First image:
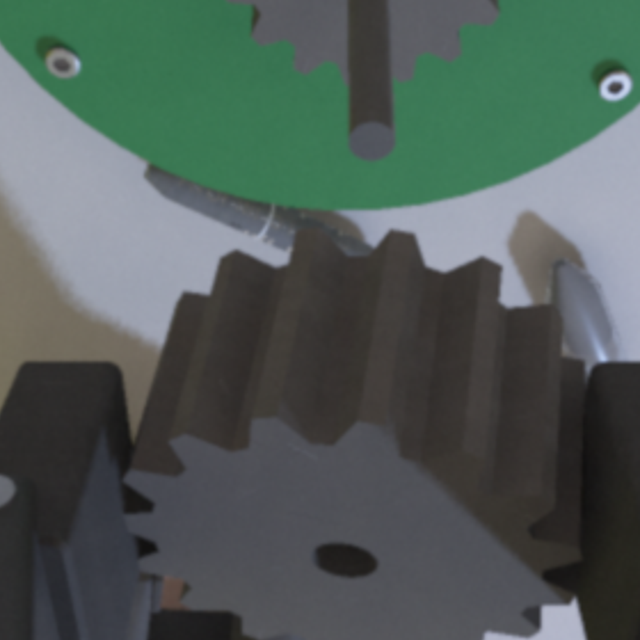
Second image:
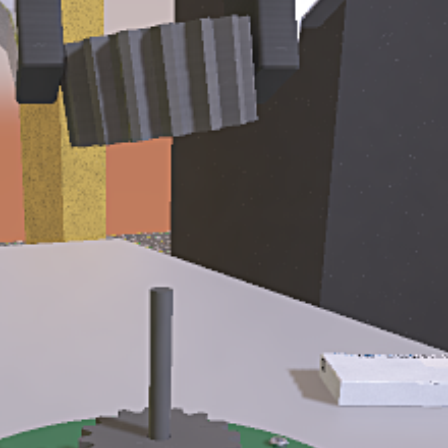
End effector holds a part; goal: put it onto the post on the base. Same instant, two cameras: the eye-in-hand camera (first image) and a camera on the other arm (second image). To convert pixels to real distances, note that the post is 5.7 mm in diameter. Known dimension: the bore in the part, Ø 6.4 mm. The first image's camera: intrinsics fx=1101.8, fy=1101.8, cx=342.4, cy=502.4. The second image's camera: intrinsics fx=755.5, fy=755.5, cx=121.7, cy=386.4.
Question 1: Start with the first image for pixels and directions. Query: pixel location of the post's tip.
x=371, y=142
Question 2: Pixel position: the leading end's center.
x=373, y=385
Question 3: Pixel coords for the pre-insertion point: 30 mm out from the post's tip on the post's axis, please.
x=375, y=330
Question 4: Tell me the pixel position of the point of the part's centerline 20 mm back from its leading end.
x=345, y=550
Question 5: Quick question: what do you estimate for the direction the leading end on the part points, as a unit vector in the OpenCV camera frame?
[0.14, -0.83, 0.54]
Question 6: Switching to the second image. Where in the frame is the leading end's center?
x=162, y=132
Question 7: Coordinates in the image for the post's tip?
x=161, y=289
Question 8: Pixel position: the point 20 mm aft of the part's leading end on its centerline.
x=151, y=38
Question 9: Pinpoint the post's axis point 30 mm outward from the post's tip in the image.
x=163, y=163
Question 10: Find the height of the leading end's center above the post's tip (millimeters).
36.9 mm
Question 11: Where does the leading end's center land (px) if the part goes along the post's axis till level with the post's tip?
x=160, y=290
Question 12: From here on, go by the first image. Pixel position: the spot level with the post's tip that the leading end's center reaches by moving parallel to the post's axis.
x=368, y=146
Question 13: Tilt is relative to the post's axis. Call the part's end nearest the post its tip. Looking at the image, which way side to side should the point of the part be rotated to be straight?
Left
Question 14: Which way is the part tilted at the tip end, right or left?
Right
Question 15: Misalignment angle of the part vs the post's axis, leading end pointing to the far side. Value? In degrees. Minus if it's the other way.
0
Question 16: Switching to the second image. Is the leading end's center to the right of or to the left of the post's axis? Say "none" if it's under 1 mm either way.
none
